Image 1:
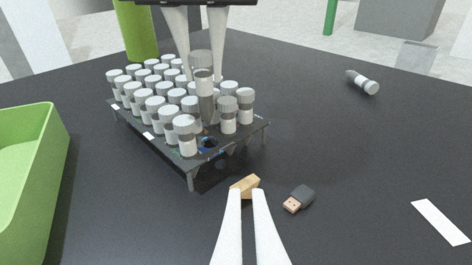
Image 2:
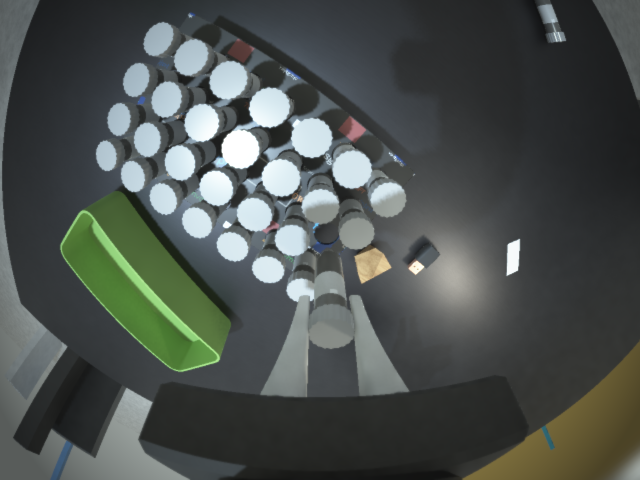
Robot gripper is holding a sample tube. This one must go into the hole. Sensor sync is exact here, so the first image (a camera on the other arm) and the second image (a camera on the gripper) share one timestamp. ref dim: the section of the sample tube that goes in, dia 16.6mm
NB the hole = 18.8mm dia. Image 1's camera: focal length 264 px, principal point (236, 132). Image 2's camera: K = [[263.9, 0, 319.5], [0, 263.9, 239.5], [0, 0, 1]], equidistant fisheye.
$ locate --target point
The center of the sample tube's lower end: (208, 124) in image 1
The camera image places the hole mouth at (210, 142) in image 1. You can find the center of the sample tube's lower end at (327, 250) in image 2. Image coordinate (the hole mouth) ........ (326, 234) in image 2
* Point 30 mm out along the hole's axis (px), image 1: (207, 119)
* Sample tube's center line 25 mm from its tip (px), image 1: (206, 103)
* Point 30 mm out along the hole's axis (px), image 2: (327, 254)
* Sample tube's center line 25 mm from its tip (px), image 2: (328, 271)
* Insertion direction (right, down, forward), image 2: [0.00, -0.47, 0.88]
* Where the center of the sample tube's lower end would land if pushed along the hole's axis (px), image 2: (326, 234)
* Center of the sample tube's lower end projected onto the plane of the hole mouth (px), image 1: (210, 142)

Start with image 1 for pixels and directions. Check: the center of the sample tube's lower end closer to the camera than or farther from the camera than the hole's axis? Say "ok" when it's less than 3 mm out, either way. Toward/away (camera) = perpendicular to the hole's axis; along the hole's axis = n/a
ok

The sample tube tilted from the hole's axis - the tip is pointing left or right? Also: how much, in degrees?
0°
